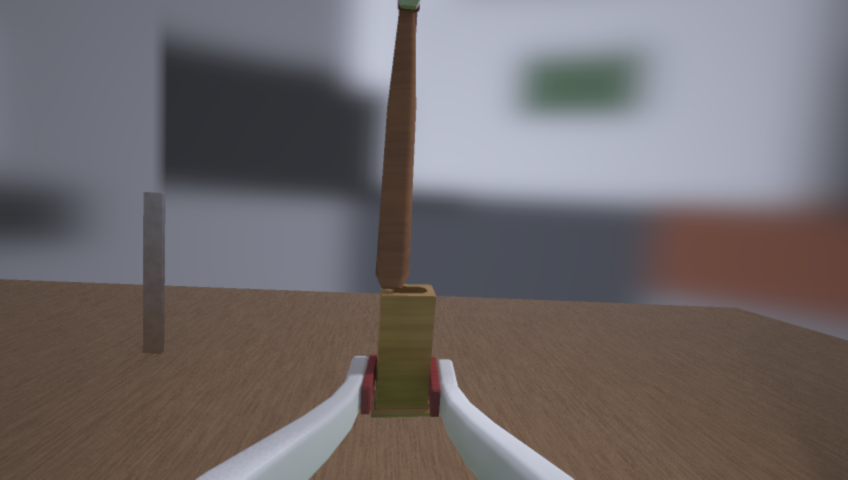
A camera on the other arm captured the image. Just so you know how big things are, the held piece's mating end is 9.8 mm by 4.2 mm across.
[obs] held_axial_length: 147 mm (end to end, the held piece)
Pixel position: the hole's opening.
[407, 289]

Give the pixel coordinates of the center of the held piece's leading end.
[391, 288]

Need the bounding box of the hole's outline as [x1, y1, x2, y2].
[387, 286, 427, 293]

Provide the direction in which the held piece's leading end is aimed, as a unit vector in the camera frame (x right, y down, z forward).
[-0.03, 0.95, -0.30]

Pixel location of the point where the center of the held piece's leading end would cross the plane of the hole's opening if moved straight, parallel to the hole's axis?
[391, 292]

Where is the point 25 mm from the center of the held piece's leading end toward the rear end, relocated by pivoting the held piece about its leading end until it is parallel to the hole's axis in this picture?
[396, 201]

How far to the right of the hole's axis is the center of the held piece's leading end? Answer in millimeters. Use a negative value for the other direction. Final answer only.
-5

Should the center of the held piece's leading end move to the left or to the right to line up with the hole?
Right

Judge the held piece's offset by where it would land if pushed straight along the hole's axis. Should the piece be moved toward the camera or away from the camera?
away from the camera

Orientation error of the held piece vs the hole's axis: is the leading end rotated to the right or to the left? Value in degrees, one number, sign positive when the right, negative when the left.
0.5

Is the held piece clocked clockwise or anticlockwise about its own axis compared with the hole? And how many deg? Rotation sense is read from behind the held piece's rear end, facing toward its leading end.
16.0° clockwise

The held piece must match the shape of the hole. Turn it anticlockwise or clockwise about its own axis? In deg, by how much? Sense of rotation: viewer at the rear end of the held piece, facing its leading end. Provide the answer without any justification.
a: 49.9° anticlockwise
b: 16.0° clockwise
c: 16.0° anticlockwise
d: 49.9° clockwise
c

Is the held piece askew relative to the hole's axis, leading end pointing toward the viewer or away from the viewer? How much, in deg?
30.1° toward

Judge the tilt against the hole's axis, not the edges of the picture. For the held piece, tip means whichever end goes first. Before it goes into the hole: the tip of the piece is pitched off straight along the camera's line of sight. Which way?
Toward the lens
